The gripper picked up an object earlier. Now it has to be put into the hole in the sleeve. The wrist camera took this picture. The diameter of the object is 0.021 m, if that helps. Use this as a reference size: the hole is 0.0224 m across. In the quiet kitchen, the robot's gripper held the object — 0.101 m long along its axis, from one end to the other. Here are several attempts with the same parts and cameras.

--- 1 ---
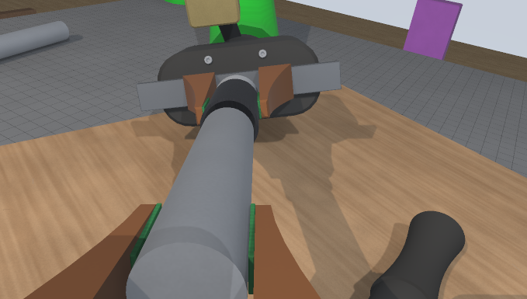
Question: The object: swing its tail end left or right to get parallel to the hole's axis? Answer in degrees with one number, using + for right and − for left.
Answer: 0
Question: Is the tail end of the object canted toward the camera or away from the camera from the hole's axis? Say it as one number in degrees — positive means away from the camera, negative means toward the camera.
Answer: 0
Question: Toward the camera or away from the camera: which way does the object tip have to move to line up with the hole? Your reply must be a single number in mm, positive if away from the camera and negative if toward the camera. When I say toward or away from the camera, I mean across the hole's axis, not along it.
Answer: 0.0
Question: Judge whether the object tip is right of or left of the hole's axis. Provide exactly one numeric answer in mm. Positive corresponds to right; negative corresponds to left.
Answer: 0.0
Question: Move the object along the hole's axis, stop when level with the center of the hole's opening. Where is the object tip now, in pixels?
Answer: [229, 126]

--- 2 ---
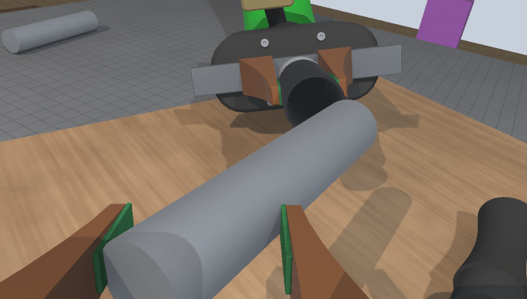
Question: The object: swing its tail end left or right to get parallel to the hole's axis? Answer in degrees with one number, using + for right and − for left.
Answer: 33
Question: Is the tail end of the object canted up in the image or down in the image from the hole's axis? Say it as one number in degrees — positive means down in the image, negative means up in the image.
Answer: 5
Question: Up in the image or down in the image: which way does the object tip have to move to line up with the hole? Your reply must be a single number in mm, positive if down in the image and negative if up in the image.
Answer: -4.6
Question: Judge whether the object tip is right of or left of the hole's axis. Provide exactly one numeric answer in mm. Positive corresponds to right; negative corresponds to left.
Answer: 10.7
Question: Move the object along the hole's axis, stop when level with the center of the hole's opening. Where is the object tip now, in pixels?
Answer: [340, 116]

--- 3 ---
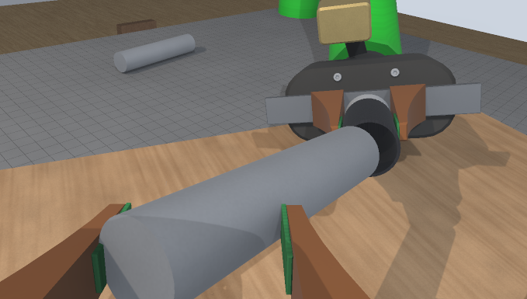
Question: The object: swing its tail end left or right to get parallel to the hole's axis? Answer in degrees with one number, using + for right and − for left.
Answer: 21
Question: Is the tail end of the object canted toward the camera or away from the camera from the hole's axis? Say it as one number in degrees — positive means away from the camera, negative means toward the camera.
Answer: -4
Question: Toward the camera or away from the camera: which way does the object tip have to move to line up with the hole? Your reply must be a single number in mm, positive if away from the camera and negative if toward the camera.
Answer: 3.5
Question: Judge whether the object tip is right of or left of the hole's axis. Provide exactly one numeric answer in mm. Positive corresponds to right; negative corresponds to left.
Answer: -6.6
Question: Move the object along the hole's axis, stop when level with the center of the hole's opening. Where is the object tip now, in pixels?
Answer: [352, 140]

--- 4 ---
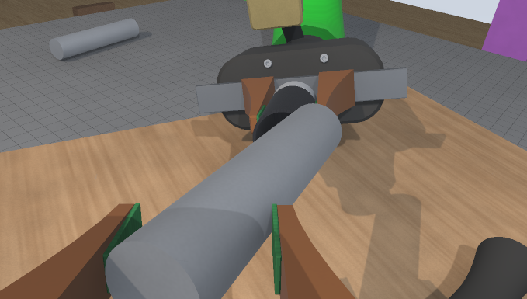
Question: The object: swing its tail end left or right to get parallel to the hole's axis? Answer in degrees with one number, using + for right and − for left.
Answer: 14
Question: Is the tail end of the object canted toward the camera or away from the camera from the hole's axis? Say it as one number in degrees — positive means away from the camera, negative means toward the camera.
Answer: 4
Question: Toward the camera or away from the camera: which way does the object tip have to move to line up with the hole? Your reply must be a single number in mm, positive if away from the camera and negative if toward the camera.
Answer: 8.5
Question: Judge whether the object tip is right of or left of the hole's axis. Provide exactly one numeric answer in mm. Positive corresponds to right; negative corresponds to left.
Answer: 11.6
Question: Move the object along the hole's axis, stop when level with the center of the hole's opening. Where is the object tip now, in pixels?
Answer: [315, 125]

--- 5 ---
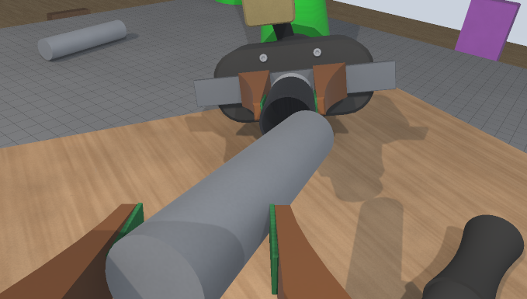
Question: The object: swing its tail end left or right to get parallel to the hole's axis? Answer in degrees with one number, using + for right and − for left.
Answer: 16
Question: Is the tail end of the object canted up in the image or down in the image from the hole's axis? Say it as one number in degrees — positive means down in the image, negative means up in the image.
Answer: 0
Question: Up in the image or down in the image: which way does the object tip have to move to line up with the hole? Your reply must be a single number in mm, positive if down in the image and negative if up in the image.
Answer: -0.4
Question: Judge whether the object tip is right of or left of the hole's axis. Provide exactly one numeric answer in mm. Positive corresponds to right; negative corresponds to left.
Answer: 8.2
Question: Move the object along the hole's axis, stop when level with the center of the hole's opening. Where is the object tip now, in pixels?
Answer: [306, 124]

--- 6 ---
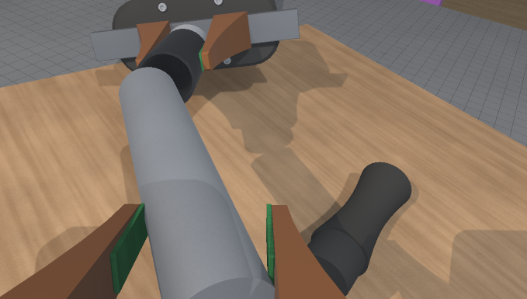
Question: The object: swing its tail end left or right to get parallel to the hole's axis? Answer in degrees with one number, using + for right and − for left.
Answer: -20
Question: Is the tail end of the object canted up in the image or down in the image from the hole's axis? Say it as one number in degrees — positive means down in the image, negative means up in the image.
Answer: 7
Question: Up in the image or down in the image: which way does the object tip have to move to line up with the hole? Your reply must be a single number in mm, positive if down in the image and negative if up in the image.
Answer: 1.0
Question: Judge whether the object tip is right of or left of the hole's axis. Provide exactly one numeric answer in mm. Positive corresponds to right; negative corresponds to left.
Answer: -2.2
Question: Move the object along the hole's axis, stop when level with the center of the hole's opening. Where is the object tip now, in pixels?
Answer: [159, 78]
